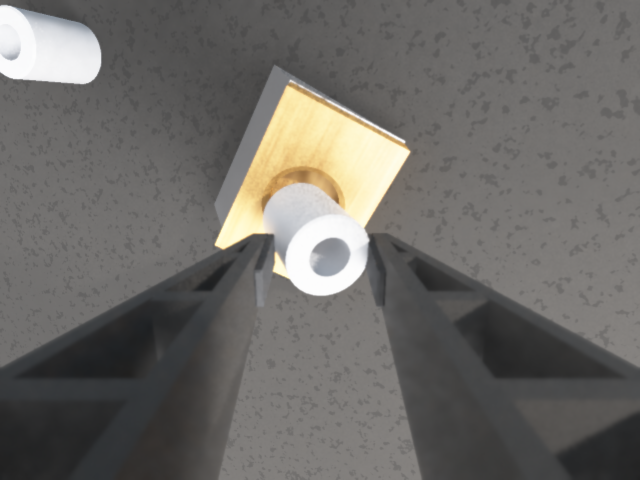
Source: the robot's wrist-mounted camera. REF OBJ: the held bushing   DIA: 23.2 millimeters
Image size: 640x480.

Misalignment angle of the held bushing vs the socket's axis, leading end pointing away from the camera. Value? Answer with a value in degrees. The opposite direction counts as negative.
4
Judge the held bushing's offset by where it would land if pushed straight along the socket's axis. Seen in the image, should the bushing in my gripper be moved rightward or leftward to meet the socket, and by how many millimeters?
Rightward, 1.0 mm
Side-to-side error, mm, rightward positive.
-1.0 mm
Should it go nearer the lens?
Yes
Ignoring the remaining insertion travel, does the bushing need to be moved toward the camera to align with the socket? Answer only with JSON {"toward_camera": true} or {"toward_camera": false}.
{"toward_camera": true}
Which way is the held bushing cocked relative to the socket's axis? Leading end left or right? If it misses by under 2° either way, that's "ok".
left
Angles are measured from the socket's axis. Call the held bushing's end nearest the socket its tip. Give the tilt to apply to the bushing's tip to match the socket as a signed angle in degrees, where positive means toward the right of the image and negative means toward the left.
+20°
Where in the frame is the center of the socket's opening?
(303, 207)
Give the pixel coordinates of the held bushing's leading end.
(298, 218)
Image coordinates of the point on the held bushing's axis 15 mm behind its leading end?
(313, 236)
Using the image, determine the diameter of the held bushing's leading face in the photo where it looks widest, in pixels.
72
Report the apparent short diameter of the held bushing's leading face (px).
65
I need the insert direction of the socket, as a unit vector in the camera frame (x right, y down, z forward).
[0.02, -0.43, 0.90]
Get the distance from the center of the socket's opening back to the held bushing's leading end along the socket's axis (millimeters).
5.5
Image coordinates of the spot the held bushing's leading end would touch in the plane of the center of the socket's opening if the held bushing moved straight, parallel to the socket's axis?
(299, 211)
